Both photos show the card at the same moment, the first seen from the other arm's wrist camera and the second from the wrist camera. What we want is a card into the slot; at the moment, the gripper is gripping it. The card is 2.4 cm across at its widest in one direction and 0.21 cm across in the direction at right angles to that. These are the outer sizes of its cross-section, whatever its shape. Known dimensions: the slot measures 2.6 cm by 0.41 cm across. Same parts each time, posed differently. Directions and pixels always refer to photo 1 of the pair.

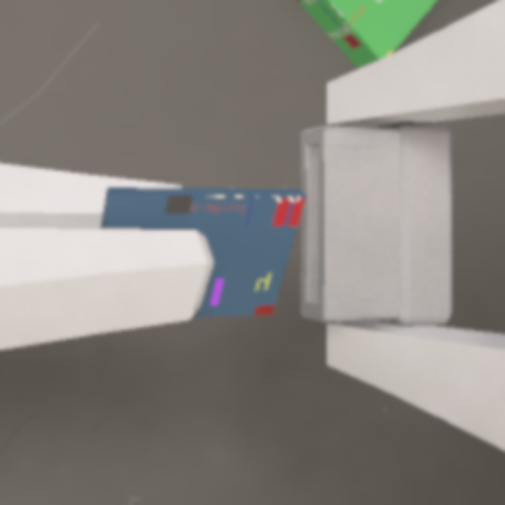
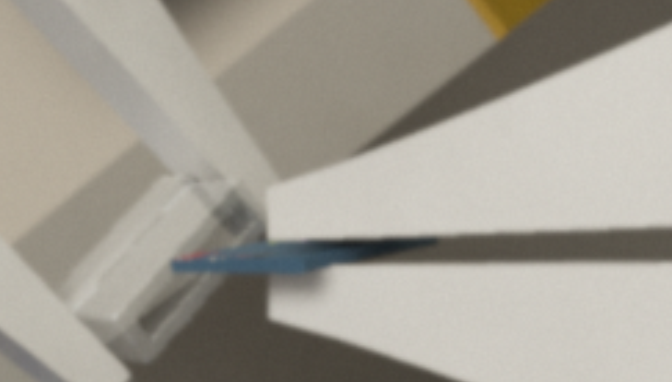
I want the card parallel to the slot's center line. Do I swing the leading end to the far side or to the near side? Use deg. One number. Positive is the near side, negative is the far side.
0
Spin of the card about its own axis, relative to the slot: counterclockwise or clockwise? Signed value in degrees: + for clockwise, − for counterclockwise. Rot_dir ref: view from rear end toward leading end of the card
34
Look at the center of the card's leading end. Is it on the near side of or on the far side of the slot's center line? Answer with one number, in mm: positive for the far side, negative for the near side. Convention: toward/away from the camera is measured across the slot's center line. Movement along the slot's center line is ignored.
1.6
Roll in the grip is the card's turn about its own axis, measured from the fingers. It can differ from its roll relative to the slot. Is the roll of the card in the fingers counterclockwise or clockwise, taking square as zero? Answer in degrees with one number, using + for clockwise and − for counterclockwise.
-8
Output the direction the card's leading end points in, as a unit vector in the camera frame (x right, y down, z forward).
[0.95, 0.00, 0.30]

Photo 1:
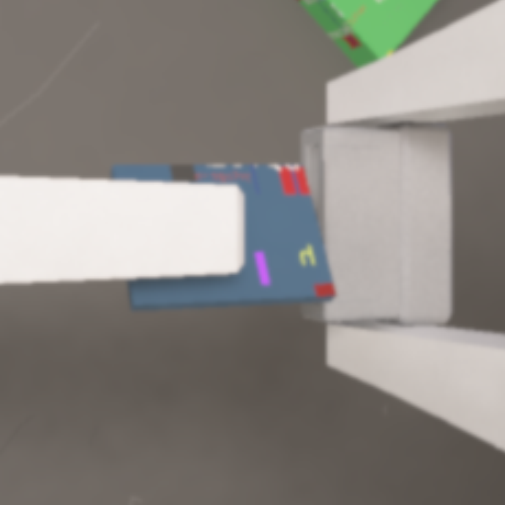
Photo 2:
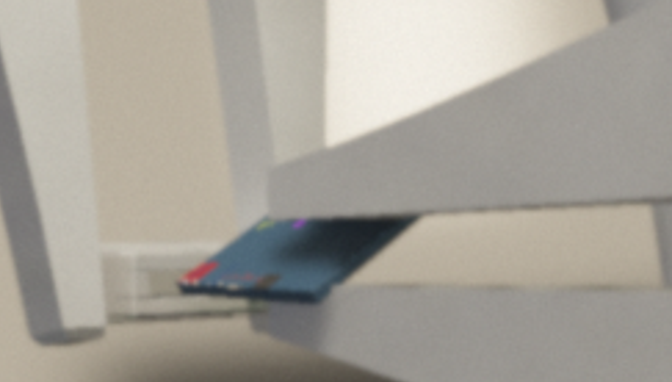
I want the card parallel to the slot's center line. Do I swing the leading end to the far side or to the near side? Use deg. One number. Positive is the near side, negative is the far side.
-2
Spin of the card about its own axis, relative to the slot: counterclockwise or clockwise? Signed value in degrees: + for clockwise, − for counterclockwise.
-31
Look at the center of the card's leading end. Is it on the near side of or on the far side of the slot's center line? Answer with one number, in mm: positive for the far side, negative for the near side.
-5.5
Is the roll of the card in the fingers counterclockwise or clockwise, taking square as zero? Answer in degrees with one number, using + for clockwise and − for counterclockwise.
-31
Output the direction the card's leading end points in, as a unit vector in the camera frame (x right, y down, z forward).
[0.96, -0.02, 0.27]

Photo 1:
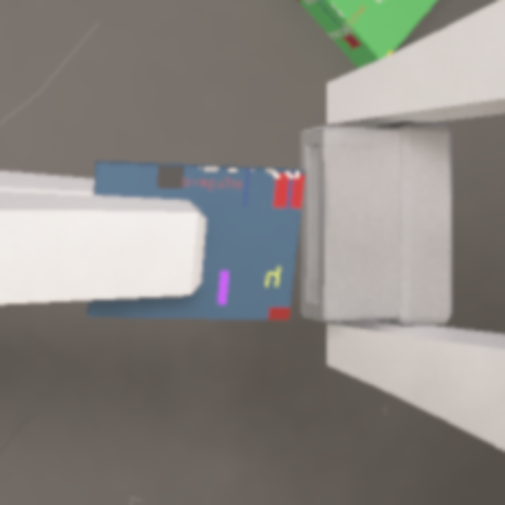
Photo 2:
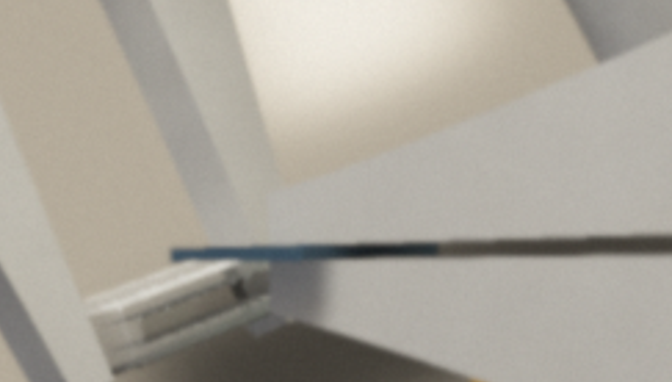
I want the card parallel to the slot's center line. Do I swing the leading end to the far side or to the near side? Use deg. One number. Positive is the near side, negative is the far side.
-7
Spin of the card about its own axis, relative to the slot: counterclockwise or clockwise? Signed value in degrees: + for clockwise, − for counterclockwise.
16
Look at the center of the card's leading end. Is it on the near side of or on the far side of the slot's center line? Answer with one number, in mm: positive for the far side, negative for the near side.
-6.5
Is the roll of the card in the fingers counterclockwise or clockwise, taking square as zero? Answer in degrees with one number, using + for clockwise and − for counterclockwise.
0
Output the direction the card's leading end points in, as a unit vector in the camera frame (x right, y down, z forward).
[0.98, 0.03, 0.17]

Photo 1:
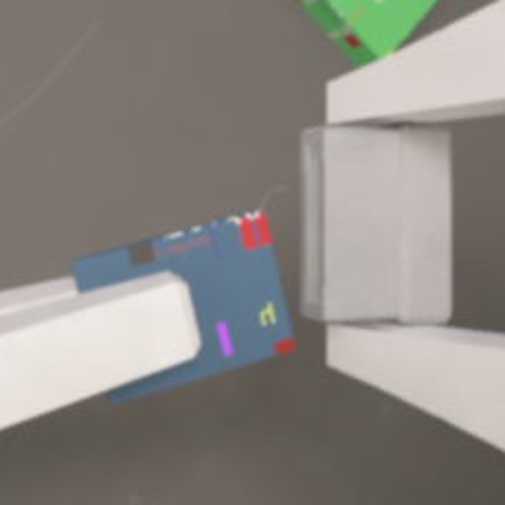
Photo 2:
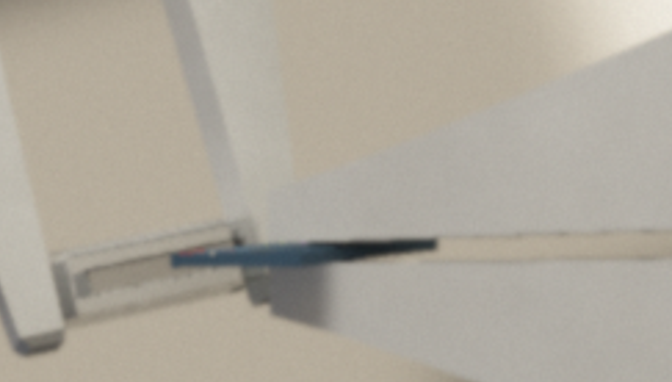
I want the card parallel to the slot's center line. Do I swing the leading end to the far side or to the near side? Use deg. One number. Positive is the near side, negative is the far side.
-8
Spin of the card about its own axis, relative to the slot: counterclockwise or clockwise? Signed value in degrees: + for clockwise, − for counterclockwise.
5
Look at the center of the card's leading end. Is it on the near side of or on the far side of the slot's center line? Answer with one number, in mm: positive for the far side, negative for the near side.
0.8
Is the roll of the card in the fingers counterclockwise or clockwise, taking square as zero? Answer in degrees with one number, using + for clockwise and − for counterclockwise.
-4
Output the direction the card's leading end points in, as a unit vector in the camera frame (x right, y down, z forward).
[0.95, -0.26, 0.16]

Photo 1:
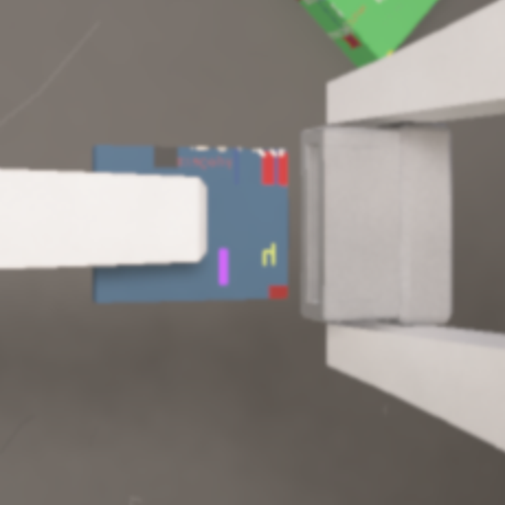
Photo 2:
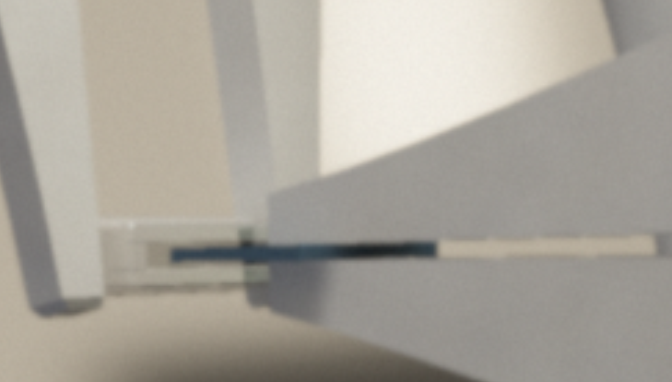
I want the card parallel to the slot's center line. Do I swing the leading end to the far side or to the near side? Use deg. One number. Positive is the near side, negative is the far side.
0
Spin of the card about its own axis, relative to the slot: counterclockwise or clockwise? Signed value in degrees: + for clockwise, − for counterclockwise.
0
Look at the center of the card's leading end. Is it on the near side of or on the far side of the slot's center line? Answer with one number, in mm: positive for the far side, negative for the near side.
0.0
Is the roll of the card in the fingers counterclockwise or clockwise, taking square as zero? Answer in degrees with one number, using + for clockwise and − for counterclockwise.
0
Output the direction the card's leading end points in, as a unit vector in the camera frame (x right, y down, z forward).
[0.95, 0.00, 0.30]
